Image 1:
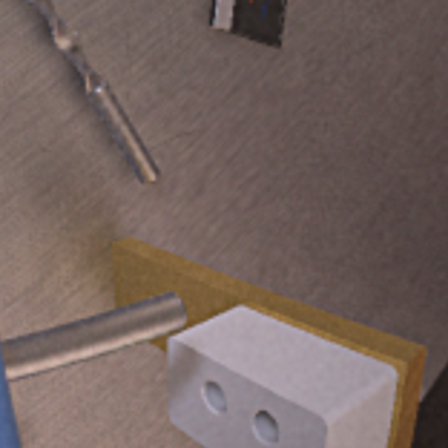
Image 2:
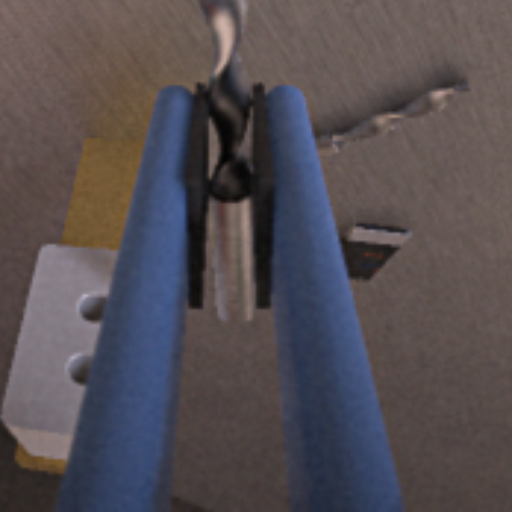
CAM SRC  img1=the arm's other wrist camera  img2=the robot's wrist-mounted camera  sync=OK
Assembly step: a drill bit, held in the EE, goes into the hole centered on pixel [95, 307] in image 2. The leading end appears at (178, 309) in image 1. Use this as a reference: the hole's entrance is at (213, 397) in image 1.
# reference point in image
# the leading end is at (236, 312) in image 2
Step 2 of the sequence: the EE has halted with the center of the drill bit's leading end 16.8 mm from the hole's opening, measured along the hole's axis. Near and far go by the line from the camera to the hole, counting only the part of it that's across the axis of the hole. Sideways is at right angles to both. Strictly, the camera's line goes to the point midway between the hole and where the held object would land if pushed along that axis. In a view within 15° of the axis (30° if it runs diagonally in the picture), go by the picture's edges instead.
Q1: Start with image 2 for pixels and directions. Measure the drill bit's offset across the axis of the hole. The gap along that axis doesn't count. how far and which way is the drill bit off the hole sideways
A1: 31 mm right
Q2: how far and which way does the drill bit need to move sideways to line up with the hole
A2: 31 mm left
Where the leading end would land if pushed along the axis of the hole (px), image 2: (236, 344)
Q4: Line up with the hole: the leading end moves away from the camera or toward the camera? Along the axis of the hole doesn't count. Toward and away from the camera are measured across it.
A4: Away
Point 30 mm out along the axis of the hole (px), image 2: (74, 241)
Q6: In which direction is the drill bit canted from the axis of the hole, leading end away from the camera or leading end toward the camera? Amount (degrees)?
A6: Toward, 7.8°
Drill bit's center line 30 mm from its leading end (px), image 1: (32, 354)
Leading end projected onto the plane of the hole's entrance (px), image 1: (241, 281)
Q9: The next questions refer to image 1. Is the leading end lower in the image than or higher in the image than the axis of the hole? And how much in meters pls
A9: Higher, 0.021 m
